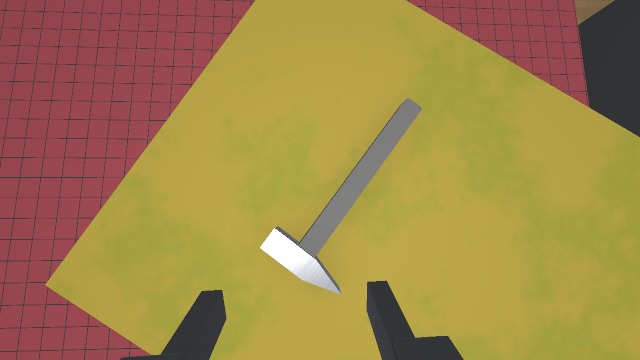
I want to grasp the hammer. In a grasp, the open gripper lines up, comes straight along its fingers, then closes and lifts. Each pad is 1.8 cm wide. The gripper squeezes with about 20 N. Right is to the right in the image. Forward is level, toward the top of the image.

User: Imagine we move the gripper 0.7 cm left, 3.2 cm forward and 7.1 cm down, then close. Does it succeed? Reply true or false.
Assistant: false

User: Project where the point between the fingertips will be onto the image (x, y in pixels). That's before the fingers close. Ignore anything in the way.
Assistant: (294, 226)
